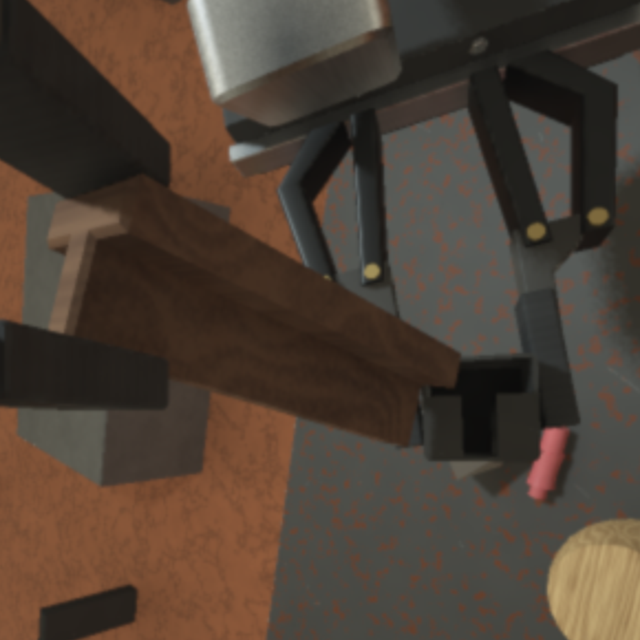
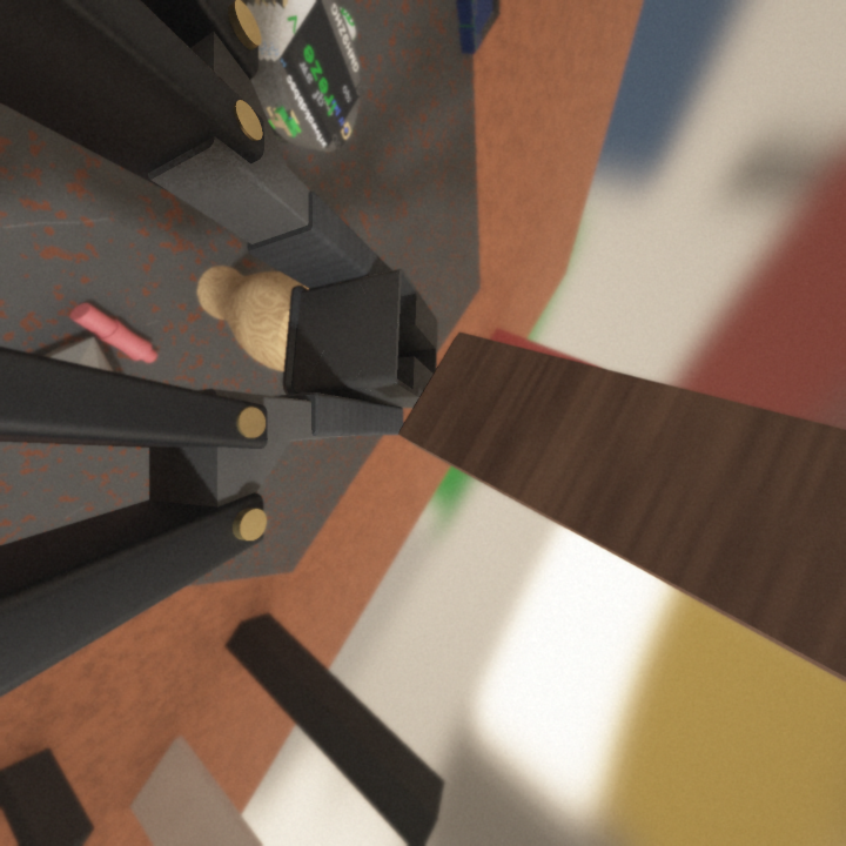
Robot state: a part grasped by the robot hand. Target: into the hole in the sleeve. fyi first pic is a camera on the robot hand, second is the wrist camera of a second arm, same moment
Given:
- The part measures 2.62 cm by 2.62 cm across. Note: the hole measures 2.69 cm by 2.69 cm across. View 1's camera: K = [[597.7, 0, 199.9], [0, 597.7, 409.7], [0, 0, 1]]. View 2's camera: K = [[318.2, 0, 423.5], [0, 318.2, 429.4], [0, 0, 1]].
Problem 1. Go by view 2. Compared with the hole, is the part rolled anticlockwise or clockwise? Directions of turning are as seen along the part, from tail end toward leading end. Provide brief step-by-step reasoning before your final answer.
Across its leading end, its midline runs from [423, 446] to [470, 365]
Matched to the hole, that would run from [428, 448] to [467, 361]
So it's rolled about 12° clockwise
Final answer: Clockwise
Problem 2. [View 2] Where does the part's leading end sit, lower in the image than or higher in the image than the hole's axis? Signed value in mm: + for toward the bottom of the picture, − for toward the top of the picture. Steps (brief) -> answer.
Leading end at [447, 405], hole at [420, 345]
Gap along the axis ≈ 9.2 mm
Pushed straight in, it lands at [413, 407]
Its miss has a component of 60.7 px toward the bottom of the picture
Scale that way ≈ 3.76 px/mm
Offset = 60.7 / 3.76 = 16.1 mm
Final answer: 16.1
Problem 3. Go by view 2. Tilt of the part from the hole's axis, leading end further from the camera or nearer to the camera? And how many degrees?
Further, 20 deg
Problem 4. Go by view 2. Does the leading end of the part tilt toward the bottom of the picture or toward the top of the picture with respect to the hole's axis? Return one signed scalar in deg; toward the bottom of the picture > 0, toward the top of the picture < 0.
-20
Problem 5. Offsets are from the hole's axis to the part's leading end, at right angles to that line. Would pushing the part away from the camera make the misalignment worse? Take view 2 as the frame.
No
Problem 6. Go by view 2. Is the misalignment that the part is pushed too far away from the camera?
No
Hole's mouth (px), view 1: [479, 408]
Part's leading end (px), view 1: [407, 398]
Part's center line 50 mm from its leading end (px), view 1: [289, 351]
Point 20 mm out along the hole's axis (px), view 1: [482, 406]
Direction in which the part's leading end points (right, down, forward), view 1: [0.74, 0.20, 0.64]
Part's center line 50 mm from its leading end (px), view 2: [686, 506]
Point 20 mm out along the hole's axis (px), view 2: [492, 336]
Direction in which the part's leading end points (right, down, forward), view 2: [-0.75, -0.37, 0.55]
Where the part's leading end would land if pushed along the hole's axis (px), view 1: [409, 400]
